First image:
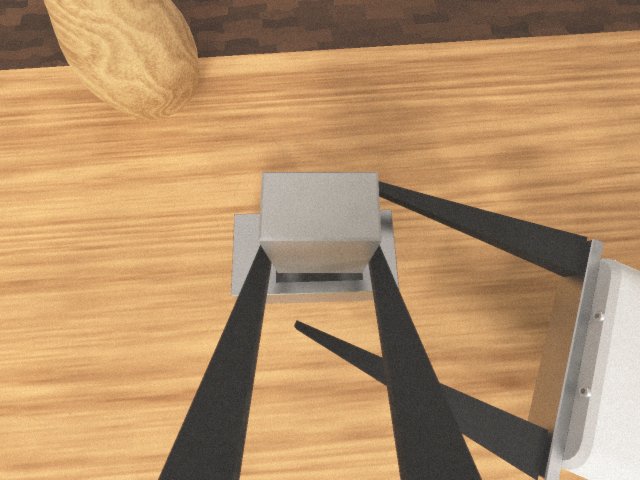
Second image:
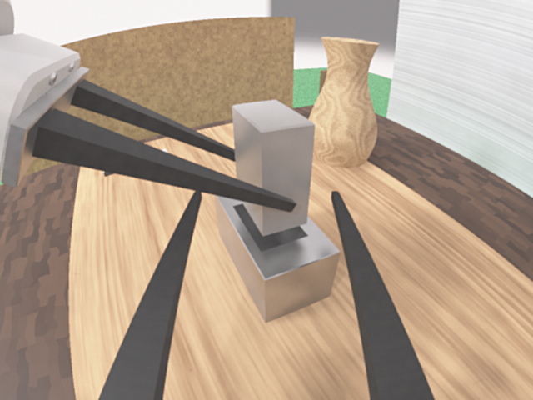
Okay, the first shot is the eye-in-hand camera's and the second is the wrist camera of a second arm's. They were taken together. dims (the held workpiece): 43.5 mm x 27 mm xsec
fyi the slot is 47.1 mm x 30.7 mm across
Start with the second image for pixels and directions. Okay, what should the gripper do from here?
It's lined up and straight, so slide it straight in.
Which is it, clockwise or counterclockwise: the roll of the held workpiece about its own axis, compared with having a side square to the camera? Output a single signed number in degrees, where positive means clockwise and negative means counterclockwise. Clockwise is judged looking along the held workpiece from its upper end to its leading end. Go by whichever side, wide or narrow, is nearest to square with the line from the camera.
-23
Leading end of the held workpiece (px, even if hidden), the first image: [320, 248]
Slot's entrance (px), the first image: [318, 253]
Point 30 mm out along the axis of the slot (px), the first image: [318, 238]
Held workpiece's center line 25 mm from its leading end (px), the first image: [320, 234]
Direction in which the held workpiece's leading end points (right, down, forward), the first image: [0.00, 0.28, 0.96]
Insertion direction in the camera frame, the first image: [0.00, 0.28, 0.96]
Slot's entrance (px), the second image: [268, 220]
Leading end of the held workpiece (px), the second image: [269, 209]
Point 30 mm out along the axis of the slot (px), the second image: [268, 178]
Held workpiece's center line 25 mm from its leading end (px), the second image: [270, 173]
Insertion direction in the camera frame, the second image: [0.01, 0.82, 0.57]
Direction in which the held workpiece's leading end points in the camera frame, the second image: [0.01, 0.82, 0.57]
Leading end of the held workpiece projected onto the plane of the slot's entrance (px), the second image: [269, 220]
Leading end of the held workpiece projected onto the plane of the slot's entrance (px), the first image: [320, 252]
